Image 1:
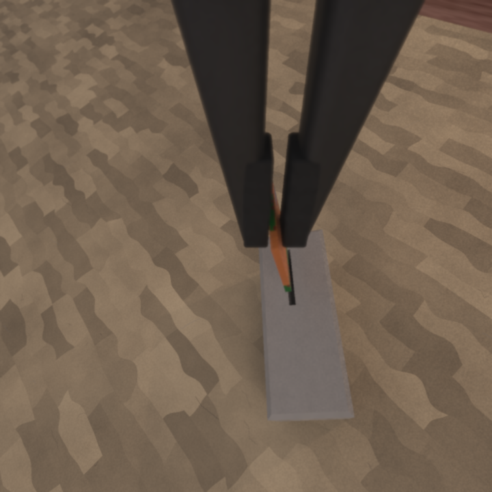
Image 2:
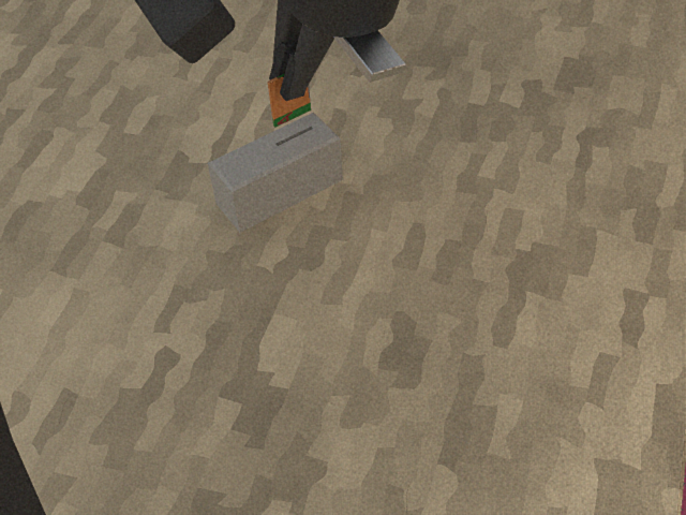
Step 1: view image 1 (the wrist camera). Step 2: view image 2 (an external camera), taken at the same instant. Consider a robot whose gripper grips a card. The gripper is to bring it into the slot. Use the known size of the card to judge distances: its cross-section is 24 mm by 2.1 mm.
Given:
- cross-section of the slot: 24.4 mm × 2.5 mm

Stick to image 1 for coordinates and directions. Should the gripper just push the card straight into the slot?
Yes. It's lined up and straight, so push it straight in.
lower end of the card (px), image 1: (285, 261)
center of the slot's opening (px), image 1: (289, 276)
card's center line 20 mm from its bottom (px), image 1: (277, 233)
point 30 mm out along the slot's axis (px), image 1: (279, 239)
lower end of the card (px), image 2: (292, 118)
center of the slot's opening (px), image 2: (294, 136)
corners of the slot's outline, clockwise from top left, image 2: (275, 143), (311, 126), (313, 128), (277, 146)
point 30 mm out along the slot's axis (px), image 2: (289, 96)
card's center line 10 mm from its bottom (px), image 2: (290, 104)
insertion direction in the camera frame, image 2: [0.05, 0.64, 0.76]
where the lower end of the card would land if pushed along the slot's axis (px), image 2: (294, 136)
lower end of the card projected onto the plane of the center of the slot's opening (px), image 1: (289, 276)
